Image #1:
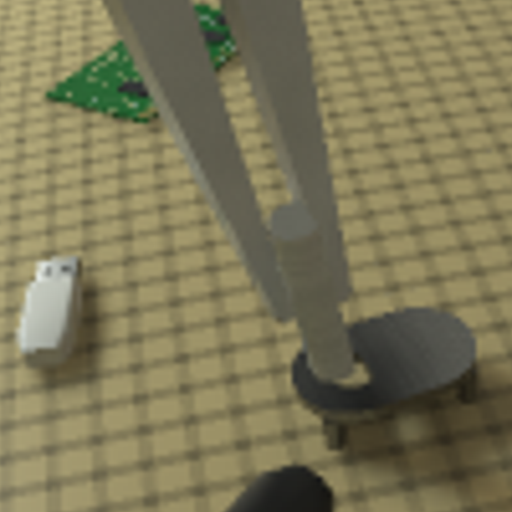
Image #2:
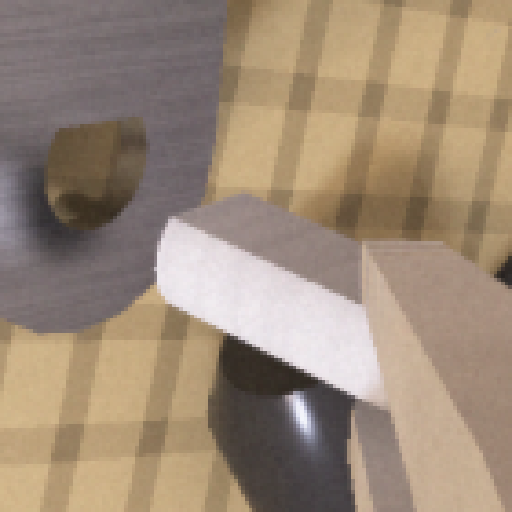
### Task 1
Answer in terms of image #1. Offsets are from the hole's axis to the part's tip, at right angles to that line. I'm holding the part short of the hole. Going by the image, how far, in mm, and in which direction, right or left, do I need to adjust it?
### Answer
3.9 mm, right

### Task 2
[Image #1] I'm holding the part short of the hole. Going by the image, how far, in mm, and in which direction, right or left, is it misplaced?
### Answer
3.9 mm, left

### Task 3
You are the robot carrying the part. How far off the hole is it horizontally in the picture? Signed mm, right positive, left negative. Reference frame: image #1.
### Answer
-3.9 mm

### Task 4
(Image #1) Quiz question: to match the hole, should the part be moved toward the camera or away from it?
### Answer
Away from it

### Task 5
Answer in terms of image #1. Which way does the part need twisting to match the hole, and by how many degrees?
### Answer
Clockwise, 4°

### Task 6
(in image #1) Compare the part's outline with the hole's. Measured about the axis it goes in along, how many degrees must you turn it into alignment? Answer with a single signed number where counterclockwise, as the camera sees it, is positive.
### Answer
-4 degrees

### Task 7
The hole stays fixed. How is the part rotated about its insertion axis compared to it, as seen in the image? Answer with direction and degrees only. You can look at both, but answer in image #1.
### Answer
counterclockwise 4 degrees

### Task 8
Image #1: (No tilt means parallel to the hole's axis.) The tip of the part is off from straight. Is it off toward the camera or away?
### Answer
away

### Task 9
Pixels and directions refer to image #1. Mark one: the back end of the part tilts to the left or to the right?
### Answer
left
